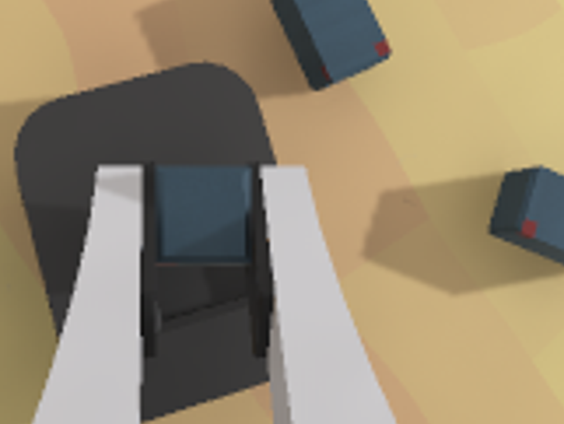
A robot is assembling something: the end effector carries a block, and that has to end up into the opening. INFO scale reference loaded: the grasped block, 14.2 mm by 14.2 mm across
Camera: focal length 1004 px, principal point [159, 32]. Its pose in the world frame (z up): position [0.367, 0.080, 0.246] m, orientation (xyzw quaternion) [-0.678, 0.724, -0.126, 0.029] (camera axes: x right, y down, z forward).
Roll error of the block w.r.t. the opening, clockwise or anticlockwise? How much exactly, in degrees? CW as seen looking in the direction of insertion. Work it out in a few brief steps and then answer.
Across its tip, its midline runs from [162, 223] to [233, 223]
Matched to the opening, that would run from [163, 233] to [232, 213]
So it's rolled about 16° clockwise
Final answer: 16 deg clockwise
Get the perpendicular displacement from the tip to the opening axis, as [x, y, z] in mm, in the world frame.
[-5.8, -1.2, 0.0]
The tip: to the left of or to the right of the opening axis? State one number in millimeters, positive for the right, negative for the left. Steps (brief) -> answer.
Tip at [198, 223], opening at [197, 257]
Gap along the axis ≈ 10.5 mm
Pushed straight in, it lands at [188, 225]
Its miss has a component of 9.1 px to the left
Scale that way ≈ 5.47 px/mm
Offset = 9.1 / 5.47 = 1.7 mm
Final answer: -1.7
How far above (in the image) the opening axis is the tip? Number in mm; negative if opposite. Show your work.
Tip at [198, 223], opening at [197, 257]
Gap along the axis ≈ 10.5 mm
Pushed straight in, it lands at [188, 225]
Its miss has a component of 31.9 px toward the top of the picture
Scale that way ≈ 5.66 px/mm
Offset = 31.9 / 5.66 = 5.6 mm
Final answer: +5.6
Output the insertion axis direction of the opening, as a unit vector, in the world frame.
[0.00, 0.00, -1.00]
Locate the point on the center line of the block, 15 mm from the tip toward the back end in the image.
[201, 217]
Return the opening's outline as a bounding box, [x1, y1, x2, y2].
[136, 194, 259, 322]
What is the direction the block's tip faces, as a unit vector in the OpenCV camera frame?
[0.00, 0.24, 0.97]
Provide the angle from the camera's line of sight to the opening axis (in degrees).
9
